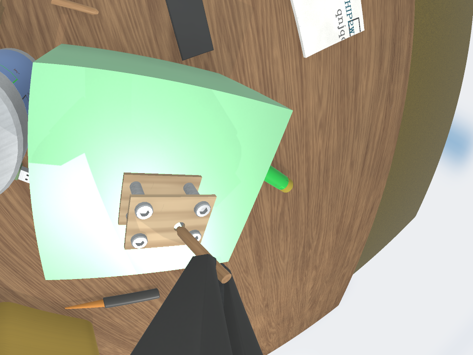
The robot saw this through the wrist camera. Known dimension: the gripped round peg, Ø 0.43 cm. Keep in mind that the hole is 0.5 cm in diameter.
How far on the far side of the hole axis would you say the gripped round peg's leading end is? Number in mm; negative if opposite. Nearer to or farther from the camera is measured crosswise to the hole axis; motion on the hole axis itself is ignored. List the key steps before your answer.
Tip at (178, 228), hole at (179, 226)
Gap along the axis ≈ 2.5 mm
Pushed straight in, it lands at (176, 224)
Its miss has a component of 3.7 px toward the camera
Scale that way ≈ 1.67 px/mm
Offset = 3.7 / 1.67 = 2.2 mm
Answer: -2.2
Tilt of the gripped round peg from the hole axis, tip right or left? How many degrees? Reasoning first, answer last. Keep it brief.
Tip at (178, 228)
30 mm back along its center line: (224, 276)
If it were straight, that would be at (209, 286)
The difference has a component of 17.6 px right
At about 2.97 px/mm, that's 17.6 / 2.97 = 5.9 mm
Its tail end leans asin(5.9 / 30) = 11° that way, so its tip points left
Answer: Left, 11 degrees
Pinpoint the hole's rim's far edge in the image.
(181, 230)
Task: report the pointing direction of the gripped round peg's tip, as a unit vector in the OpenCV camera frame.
[-0.64, -0.42, 0.64]
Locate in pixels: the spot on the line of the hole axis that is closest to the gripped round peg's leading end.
(181, 230)
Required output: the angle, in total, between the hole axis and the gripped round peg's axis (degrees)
11 degrees
